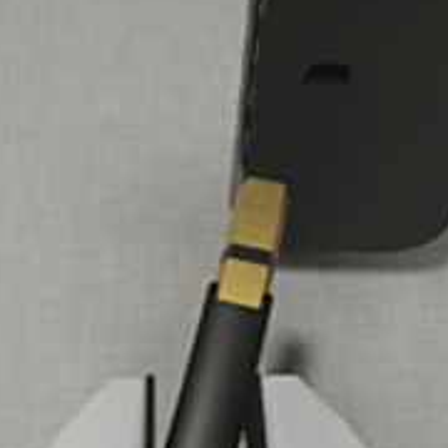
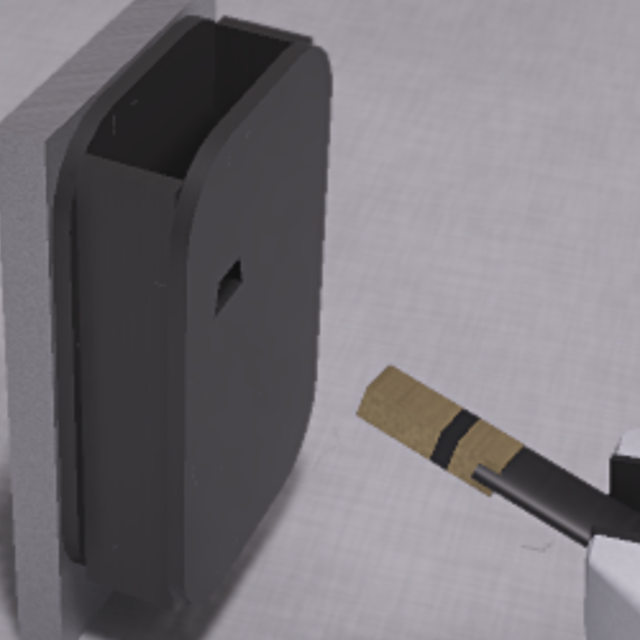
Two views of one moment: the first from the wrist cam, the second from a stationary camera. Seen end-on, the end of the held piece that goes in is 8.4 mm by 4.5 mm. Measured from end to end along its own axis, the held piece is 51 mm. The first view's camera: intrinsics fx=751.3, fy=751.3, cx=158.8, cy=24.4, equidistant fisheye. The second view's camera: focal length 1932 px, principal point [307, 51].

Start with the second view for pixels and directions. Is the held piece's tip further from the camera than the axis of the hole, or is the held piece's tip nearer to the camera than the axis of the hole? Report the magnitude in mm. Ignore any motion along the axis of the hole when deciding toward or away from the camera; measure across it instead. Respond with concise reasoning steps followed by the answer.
The second view: tip at [374, 386], hole at [228, 284]
The first view: tip at [265, 187], hole at [328, 74]
Let g be the gap along the axis, d the offset away from the second view's camera, and s the offset downward in the second view
s ≈ 7.6 mm
In the second view it looks 22.7 mm out along the axis: 0.94 g + 0.33 d = 22.7
In the first view it looks -11.7 mm across the axis (right is positive): 0.6 d - 0.8 s = -11.7
Solving: g = 27.4 mm, d = -9.4 mm
Answer: 9.4 mm nearer
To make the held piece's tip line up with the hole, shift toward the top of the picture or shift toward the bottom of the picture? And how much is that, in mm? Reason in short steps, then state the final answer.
Tip at [374, 386], hole at [228, 284]
Gap along the axis ≈ 27.3 mm
Pushed straight in, it lands at [191, 330]
Its miss has a component of 54.3 px toward the bottom of the picture
Scale that way ≈ 7.14 px/mm
Offset = 54.3 / 7.14 = 7.6 mm
Answer: 7.6 mm up
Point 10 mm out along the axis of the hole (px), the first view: [332, 113]
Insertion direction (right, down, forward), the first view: [0.10, -0.64, 0.76]
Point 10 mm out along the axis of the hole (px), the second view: [292, 303]
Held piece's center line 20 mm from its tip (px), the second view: [502, 463]
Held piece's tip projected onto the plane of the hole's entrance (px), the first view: [264, 69]
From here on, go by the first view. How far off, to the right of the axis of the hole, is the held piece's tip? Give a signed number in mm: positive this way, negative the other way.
-11.8
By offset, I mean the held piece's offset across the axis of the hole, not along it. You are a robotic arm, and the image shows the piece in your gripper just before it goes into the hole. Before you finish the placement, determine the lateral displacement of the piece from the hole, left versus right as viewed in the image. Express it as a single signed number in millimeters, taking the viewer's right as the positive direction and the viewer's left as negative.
-11.8 mm
